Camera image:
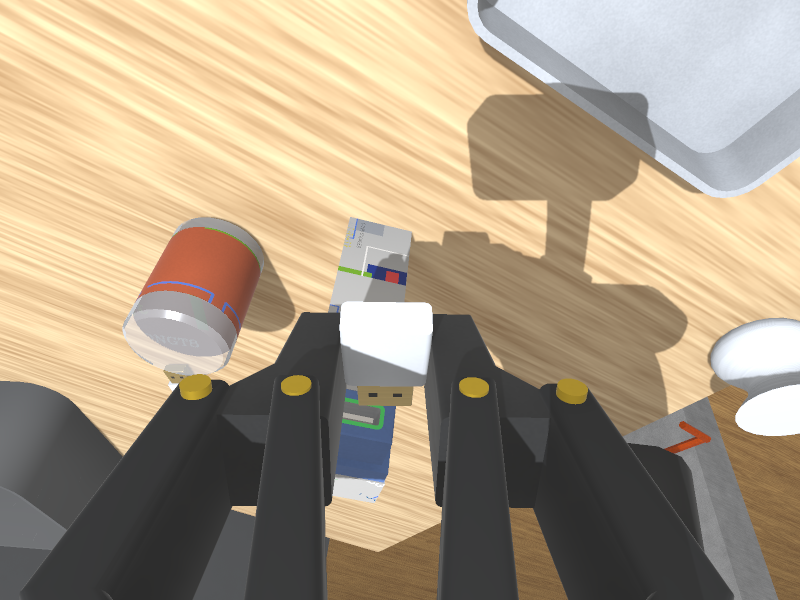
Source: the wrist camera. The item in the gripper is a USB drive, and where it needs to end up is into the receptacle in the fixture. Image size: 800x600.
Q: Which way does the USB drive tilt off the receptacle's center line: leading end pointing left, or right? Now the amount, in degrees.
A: 10° right
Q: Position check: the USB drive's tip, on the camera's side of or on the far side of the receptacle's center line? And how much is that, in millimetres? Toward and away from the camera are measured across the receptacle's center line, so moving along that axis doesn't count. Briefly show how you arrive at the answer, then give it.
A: Leading end at (385, 397), receptacle at (355, 412)
Gap along the axis ≈ 15.6 mm
Pushed straight in, it lands at (371, 429)
Its miss has a component of 9.6 px towards the camera
Scale that way ≈ 3.56 px/mm
Offset = 9.6 / 3.56 = 2.7 mm
Answer: 2.7 mm to the camera's side
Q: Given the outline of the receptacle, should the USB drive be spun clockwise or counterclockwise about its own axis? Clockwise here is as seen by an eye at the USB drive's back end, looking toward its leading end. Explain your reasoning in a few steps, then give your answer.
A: Across its leading end, its midline runs from (358, 396) to (411, 397)
Matched to the receptacle, that would run from (359, 394) to (411, 399)
So it's rolled about 6° counterclockwise
Answer: Clockwise
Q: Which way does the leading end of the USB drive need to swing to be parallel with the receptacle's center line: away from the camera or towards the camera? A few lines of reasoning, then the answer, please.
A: Leading end at (385, 397)
30 mm back along its center line: (386, 325)
If it were straight, that would be at (419, 315)
The difference has a component of 18.0 px towards the camera
At about 4.08 px/mm, that's 18.0 / 4.08 = 4.4 mm
Its back end leans asin(4.4 / 30) = 8° that way, so its leading end points away from the camera
Answer: Towards
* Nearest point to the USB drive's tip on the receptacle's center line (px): (367, 379)
